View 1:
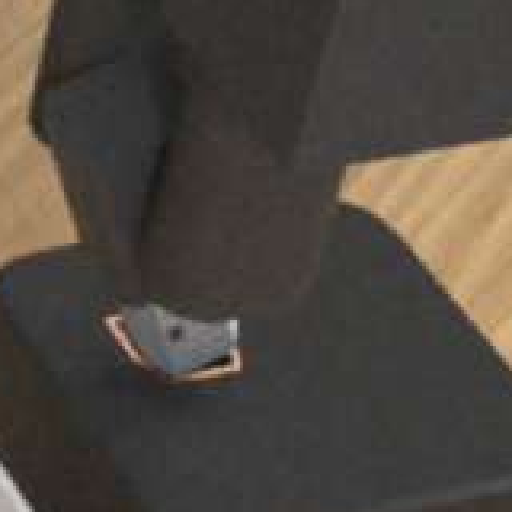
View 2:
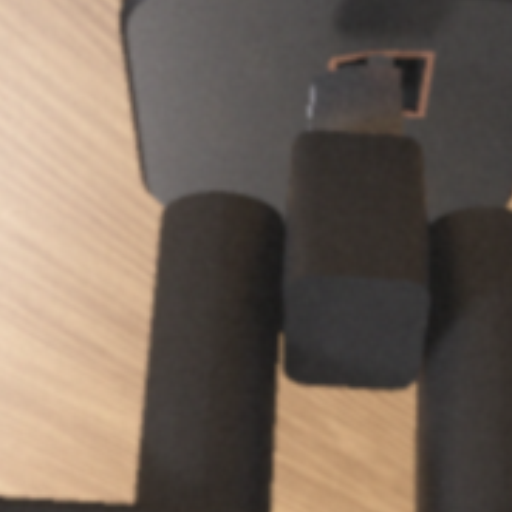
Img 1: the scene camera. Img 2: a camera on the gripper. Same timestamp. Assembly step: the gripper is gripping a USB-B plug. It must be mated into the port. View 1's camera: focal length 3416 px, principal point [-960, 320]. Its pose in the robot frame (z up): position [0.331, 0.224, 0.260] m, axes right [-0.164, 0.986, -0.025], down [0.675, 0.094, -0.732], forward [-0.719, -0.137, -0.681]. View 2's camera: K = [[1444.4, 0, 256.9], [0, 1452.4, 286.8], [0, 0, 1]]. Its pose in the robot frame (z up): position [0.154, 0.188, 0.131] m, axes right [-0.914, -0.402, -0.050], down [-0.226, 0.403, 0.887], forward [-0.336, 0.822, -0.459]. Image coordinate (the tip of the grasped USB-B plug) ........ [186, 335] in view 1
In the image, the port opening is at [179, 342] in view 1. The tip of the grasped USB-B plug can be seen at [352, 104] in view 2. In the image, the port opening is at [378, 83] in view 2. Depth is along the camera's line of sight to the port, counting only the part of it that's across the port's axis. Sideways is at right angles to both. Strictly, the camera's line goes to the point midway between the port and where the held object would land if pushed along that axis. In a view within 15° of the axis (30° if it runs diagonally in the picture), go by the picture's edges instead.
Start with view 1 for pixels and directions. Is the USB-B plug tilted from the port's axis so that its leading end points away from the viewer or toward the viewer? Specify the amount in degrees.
15° away

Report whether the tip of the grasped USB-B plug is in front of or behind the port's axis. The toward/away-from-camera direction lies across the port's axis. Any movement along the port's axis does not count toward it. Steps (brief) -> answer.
View 1: leading end at [186, 335], port at [179, 342]
View 2: leading end at [352, 104], port at [378, 83]
Let g be the gap along the axis, d the offset away from view 1's camera, and s the offset to the right in view 1
s ≈ 0.4 mm
In view 1 it looks 0.7 mm out along the axis: 0.75 g + 0.66 d = 0.7
In view 2 it looks -2.2 mm across the axis (right is positive): 0.75 d - 0.66 s = -2.2
Solving: g = 3.2 mm, d = -2.6 mm
=> in front

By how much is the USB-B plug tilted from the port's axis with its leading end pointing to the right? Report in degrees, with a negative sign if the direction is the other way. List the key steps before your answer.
Leading end at [186, 335]
30 mm back along its center line: [121, 108]
If it were straight, that would be at [264, 58]
The difference has a component of 123.4 px to the left
At about 13.28 px/mm, that's 123.4 / 13.28 = 9.3 mm
Its tail end leans asin(9.3 / 30) = 18° that way, so its leading end points to the right
=> 18

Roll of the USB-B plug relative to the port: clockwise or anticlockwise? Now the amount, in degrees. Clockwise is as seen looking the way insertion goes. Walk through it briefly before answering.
Across its leading end, its midline runs from [143, 356] to [230, 314]
Matched to the port, that would run from [143, 357] to [230, 313]
So it's rolled about 2° clockwise
=> 2° clockwise

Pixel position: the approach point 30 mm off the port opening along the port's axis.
[255, 69]

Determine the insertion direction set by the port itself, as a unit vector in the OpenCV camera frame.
[0.03, 0.73, 0.68]

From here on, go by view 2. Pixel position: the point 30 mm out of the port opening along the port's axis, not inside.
[374, 398]

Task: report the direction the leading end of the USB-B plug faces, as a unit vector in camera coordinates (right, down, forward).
[0.05, -0.63, 0.77]

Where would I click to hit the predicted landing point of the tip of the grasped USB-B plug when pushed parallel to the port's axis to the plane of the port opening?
[353, 73]

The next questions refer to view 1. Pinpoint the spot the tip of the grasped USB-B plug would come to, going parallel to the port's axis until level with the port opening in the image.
[179, 362]
